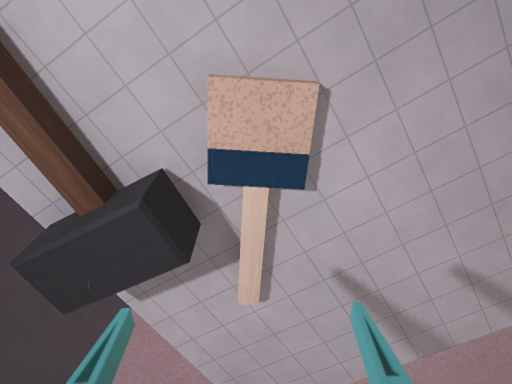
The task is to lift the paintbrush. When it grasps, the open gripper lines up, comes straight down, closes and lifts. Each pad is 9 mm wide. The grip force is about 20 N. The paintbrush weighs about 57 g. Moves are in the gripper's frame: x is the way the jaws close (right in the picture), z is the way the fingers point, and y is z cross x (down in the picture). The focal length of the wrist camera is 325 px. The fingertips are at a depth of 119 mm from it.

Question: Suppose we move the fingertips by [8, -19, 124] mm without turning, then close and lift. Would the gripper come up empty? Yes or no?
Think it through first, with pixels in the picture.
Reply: Open fingertips: [200, 152] and [318, 147]
Their height above the table: 7 mm
Way in: clear.
The fingers overlap it by 6 mm from their tips.
Width at the pads: 68 mm
Once gripped, the pads press on it about 5° from head-on.
Weight: about 57 g
Center of mass: [256, 177], 21 mm horizontally from the middle of where it's gripped
The pads can hold that.
Answer: No

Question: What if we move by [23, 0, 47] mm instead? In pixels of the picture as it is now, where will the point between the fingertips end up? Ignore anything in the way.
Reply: [292, 237]

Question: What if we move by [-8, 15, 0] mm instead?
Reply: [223, 341]

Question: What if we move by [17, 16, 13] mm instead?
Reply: [286, 316]

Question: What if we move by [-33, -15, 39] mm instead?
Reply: [170, 224]

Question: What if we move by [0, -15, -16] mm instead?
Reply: [235, 320]

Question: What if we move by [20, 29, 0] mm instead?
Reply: [294, 363]

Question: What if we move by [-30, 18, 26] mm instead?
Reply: [181, 299]
